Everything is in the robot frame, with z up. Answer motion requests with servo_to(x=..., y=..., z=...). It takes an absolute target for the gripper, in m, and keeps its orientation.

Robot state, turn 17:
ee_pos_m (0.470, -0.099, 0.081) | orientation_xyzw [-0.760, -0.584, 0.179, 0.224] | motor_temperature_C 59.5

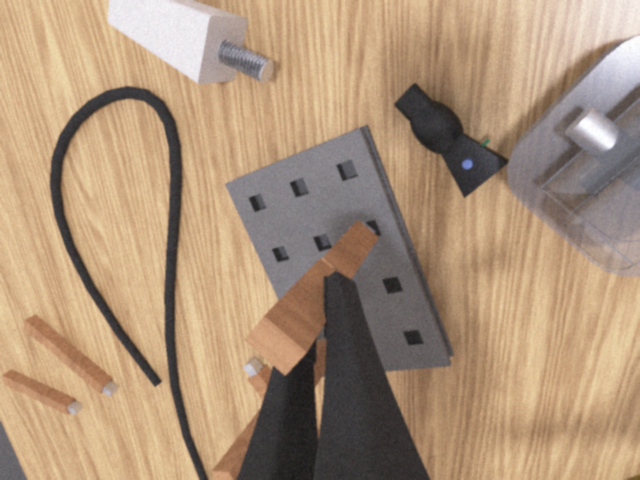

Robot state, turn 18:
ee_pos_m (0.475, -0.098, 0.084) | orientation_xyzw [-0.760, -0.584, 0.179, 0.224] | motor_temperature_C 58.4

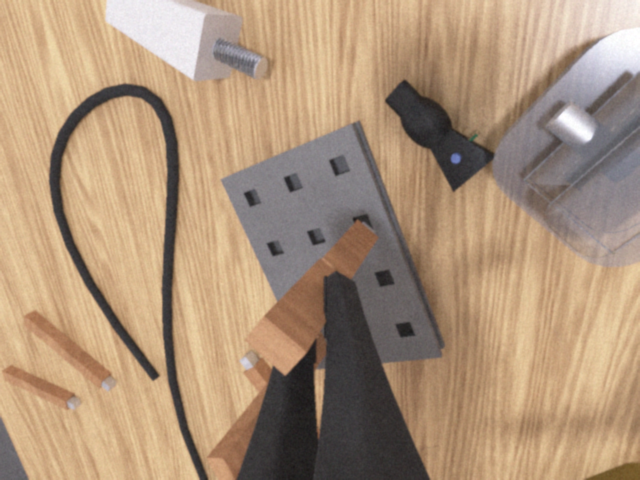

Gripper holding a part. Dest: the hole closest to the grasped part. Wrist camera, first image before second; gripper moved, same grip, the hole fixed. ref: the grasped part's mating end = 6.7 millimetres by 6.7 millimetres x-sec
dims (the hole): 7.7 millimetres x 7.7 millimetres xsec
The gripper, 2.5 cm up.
servo_to(x=0.475, y=-0.098, z=0.109)
